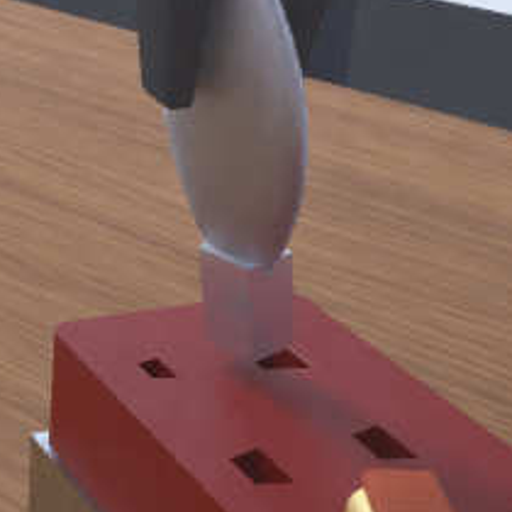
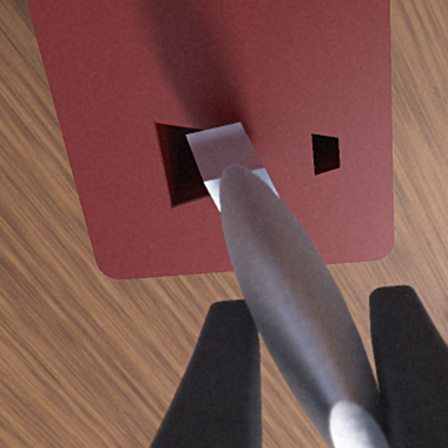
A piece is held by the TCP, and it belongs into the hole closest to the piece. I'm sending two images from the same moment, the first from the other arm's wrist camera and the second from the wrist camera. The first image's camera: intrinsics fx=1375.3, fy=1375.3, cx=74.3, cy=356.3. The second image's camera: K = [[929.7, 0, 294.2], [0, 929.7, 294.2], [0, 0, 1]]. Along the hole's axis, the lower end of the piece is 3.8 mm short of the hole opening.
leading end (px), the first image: (245, 344)
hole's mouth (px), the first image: (268, 351)
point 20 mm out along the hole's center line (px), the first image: (281, 246)
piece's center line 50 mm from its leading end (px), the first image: (230, 81)
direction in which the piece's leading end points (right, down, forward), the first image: [0.12, 0.79, 0.60]
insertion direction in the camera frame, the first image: [-0.05, 0.89, 0.45]
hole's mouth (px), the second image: (189, 164)
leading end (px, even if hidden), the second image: (228, 157)
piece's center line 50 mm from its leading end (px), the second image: (306, 325)
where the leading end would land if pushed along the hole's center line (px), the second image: (229, 145)
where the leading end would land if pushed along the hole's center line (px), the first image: (242, 363)

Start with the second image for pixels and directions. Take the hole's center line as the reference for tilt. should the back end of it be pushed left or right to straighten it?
left

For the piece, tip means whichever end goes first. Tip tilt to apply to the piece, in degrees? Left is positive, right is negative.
-12°

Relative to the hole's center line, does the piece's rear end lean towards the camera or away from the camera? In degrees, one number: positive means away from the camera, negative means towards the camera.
-9

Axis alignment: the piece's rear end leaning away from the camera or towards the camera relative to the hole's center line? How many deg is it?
towards, 9 deg

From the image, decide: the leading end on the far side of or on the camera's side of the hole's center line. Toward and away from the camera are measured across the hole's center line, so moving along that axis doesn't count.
camera's side

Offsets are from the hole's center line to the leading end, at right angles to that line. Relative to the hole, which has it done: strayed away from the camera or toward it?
toward

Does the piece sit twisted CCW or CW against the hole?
It sits twisted 18° CCW.

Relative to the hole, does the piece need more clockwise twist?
Yes.

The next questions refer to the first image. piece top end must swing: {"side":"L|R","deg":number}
{"side":"R","deg":8}
